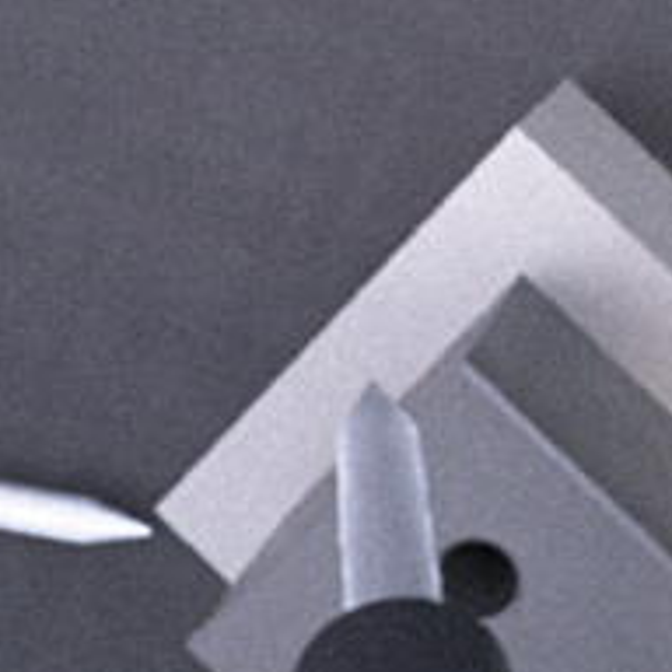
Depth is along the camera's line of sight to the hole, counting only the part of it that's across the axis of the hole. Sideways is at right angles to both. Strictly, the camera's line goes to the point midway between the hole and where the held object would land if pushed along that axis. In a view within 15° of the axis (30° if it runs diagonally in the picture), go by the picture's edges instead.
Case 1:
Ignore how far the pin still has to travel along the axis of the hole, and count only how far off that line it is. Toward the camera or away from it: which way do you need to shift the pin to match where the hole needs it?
Away
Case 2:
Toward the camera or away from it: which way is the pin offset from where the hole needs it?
Toward
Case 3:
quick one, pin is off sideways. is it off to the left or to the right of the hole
to the left
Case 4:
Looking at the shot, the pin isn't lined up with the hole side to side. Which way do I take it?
Right
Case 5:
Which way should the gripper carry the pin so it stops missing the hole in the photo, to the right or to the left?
It should carry it to the right.
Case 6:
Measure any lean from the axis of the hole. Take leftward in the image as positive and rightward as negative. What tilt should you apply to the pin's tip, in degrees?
-19°
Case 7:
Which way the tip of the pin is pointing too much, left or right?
It points too much to the left.
